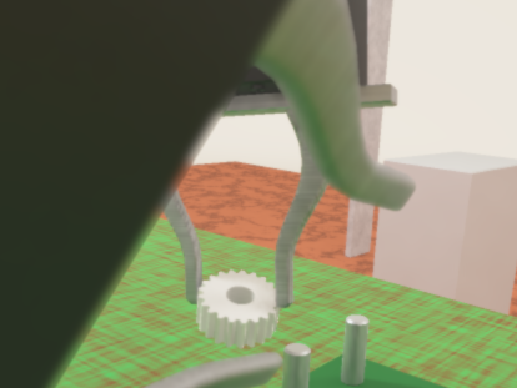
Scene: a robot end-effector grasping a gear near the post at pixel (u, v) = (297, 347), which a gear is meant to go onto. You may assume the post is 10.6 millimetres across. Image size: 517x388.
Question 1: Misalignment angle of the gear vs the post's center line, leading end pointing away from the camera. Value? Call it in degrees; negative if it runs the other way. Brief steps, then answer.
If it were straight, the gear would be seen about 68° from end-on
It's seen about 49° from end-on
Its tail end leans 68 - 49 = 19° nearer to the camera, so its leading end points further from the camera
Final answer: 19
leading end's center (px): (237, 320)
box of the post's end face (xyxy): [286, 343, 308, 352]
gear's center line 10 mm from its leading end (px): (239, 300)
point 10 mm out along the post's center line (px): (298, 324)
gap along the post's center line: 10.1 mm
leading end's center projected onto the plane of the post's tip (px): (236, 344)
